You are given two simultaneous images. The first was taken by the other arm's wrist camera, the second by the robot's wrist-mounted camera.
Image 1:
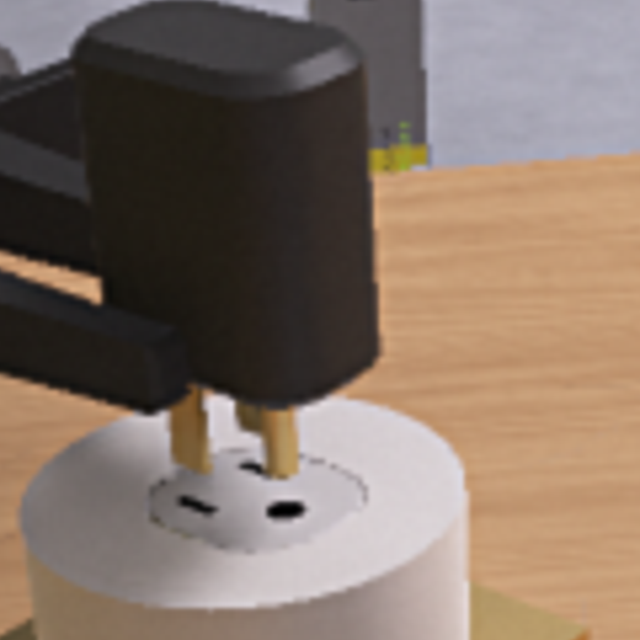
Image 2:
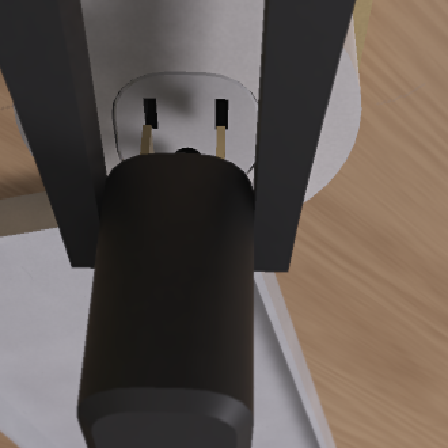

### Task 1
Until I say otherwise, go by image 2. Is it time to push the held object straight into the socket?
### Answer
Yes. It's lined up and straight, so guide it straight in.
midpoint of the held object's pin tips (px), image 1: (251,461)
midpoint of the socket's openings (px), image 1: (254,497)
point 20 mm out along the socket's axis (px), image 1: (243,366)
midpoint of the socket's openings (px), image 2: (187,135)
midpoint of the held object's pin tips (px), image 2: (185,158)
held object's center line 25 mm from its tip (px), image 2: (179,270)
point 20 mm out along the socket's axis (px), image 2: (182,220)
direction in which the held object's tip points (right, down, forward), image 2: [0.03, -0.86, 0.52]
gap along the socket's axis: 6 mm
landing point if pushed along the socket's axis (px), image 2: (187,135)
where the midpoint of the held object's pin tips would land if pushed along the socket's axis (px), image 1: (254,498)
